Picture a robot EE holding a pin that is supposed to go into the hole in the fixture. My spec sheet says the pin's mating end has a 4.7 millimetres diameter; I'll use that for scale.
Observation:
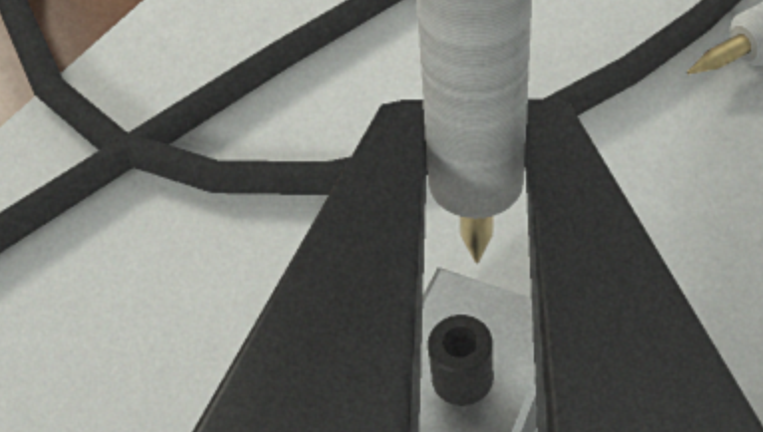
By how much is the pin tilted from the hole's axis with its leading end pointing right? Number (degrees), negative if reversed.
-1.2
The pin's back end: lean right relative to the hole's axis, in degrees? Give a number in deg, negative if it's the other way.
1.2
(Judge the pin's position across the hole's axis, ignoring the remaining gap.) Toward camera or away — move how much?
7.6 mm toward the camera.
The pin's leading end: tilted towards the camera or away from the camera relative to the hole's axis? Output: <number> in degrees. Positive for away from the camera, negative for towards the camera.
-2.2
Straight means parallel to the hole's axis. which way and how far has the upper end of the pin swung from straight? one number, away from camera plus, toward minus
+2.2°
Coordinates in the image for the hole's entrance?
(460, 341)
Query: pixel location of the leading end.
(476, 261)
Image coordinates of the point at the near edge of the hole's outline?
(460, 357)
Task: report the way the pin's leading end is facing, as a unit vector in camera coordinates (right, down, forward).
[-0.01, 0.67, 0.74]
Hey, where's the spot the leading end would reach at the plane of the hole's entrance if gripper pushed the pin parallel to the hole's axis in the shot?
(478, 295)
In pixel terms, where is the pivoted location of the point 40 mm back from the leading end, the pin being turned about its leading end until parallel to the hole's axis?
(468, 62)
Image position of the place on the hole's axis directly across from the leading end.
(457, 309)
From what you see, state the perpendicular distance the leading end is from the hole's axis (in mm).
8.2 mm
